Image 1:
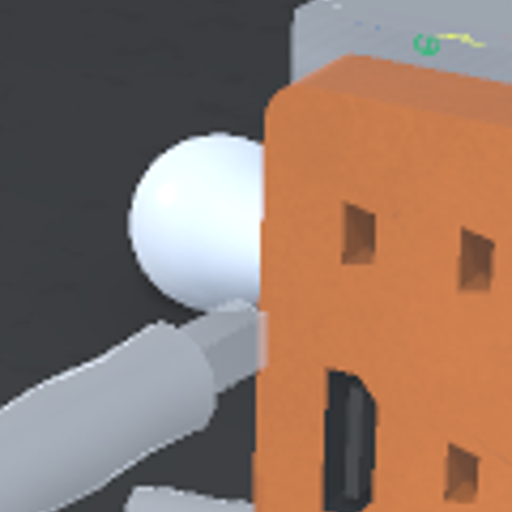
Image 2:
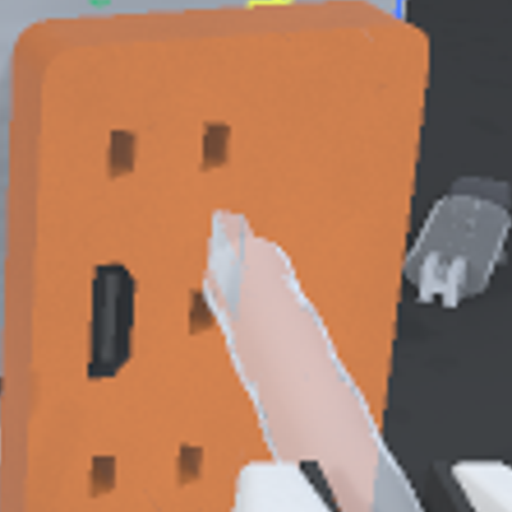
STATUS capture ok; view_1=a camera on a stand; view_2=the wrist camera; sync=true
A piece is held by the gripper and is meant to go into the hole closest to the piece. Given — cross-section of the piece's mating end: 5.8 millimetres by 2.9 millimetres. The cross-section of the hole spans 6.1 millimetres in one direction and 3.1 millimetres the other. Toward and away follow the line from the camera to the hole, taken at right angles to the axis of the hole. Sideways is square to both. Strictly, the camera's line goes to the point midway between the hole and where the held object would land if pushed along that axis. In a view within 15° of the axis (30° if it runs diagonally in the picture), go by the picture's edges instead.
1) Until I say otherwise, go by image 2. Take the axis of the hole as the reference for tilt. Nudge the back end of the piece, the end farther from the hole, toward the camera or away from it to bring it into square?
Away from it
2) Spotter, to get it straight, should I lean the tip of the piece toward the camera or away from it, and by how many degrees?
Toward the camera, 6°
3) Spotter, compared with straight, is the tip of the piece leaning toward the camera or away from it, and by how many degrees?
Away from the camera, 6°
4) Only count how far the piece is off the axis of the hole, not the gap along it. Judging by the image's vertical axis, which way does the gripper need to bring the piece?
Down
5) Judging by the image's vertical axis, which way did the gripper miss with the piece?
Up
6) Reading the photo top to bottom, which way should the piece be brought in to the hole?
Toward the bottom
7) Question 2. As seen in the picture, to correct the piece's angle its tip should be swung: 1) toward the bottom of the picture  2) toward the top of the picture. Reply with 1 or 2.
1
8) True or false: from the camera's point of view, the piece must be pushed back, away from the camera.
False
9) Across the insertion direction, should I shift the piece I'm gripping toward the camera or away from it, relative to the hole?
I should shift it toward the camera.
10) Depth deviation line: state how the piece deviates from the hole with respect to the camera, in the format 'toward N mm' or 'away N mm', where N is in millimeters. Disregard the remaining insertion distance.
away 1 mm
